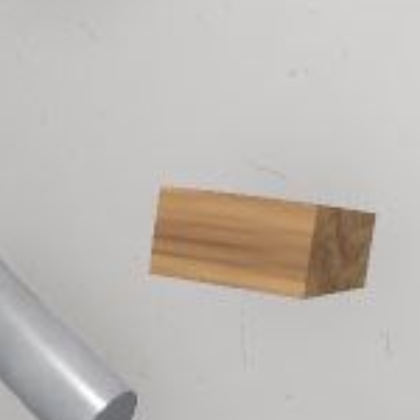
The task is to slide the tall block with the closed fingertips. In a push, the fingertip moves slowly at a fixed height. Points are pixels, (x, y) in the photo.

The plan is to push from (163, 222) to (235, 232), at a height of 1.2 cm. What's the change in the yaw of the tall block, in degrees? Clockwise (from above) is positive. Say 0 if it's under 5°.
0
